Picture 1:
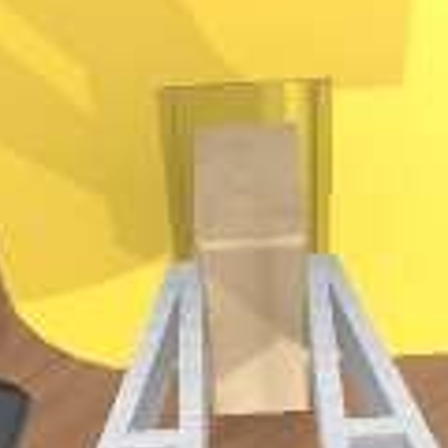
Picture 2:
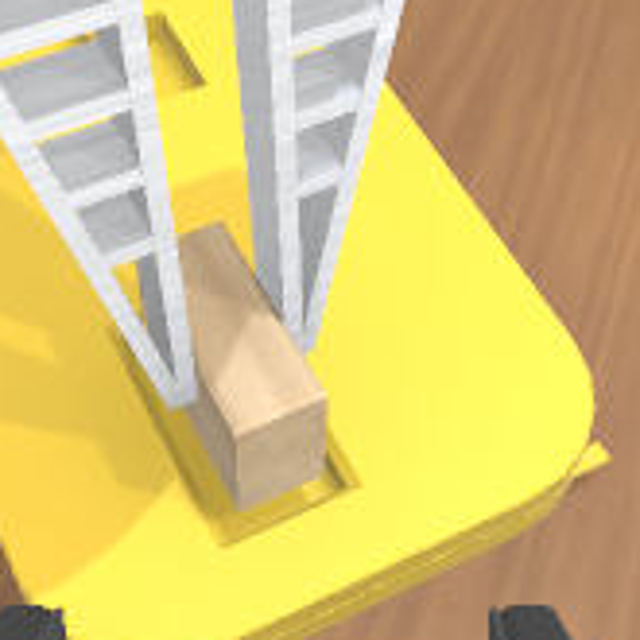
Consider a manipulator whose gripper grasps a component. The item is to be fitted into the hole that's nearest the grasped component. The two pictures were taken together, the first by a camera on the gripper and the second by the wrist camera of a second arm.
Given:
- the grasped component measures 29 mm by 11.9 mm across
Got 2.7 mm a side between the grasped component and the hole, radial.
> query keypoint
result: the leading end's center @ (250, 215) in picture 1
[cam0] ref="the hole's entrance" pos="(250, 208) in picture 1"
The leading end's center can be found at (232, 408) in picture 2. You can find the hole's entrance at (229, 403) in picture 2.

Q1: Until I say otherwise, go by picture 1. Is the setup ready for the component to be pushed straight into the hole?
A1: Yes. It's lined up and straight, so slide it straight in.
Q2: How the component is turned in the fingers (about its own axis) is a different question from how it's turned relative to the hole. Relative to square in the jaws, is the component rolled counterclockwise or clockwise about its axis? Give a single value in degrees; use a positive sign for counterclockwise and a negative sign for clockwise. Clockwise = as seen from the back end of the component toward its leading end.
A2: 0.0
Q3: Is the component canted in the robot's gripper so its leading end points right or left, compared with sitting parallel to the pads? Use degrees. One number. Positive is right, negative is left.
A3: +0.2
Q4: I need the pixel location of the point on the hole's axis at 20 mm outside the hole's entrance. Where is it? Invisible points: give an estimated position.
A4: (256, 324)
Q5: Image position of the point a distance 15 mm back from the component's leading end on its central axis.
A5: (254, 300)
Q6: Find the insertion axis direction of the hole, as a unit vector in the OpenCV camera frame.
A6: [-0.03, -0.76, 0.65]
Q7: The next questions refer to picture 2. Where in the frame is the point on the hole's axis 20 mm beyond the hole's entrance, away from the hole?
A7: (225, 317)
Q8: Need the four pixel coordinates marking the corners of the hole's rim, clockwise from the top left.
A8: (118, 330), (233, 286), (348, 481), (225, 536)
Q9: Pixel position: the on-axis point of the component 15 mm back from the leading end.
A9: (229, 346)
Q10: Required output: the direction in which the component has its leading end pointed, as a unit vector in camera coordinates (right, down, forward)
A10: [-0.06, 0.55, 0.84]
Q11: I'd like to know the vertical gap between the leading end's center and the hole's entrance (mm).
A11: 0.2 mm
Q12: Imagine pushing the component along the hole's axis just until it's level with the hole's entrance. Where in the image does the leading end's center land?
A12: (232, 409)
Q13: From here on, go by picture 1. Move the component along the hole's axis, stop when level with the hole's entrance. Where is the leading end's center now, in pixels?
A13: (250, 214)
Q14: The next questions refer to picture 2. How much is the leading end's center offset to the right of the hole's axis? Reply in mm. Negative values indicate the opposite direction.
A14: +0.4
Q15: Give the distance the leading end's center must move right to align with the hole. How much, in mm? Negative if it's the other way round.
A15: -0.4
